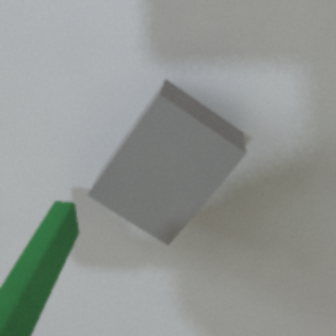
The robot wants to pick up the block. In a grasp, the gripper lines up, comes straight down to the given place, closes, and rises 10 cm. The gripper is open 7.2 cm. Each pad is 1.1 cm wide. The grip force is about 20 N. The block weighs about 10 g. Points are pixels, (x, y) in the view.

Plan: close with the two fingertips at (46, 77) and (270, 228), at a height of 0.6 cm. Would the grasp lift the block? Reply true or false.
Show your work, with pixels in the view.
Way in: clear.
The fingers overlap it by 0.8 cm from their tips.
Width at the pads: 2.4 cm
Once gripped, the pads press on it head-on.
Weight: about 10 g
Center of mass: (166, 164), 0.0 cm horizontally from the middle of where it's gripped
The pads can hold that.
Answer: true
